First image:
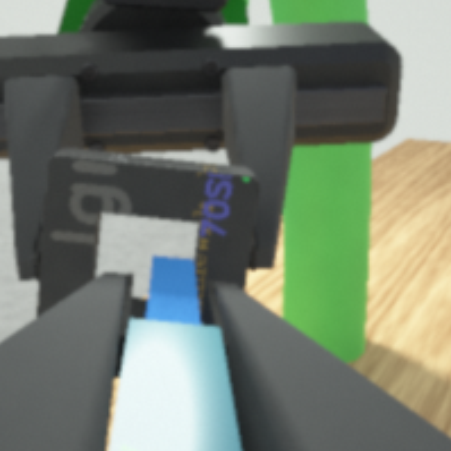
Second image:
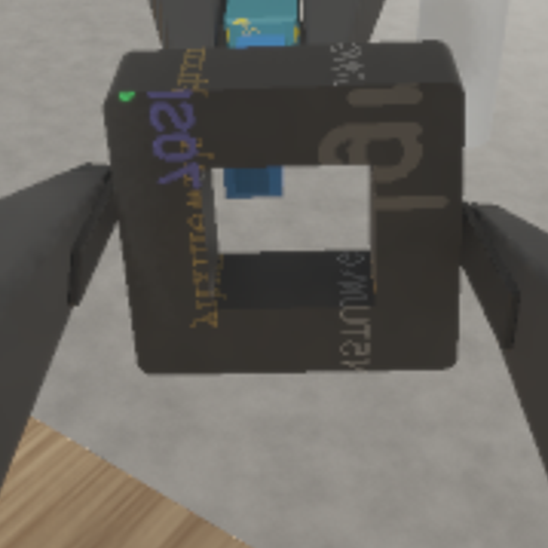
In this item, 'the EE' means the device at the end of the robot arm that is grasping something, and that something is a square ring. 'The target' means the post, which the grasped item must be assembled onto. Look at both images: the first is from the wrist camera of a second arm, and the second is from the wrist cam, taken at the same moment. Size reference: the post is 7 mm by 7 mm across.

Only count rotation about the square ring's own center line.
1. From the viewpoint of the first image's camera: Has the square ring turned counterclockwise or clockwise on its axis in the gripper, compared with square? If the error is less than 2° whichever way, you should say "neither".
Clockwise
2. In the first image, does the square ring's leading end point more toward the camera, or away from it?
Toward
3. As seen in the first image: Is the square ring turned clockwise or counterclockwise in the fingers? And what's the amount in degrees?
Clockwise, 9°
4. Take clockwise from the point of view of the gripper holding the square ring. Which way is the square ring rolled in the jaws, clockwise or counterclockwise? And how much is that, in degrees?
Counterclockwise, 9°
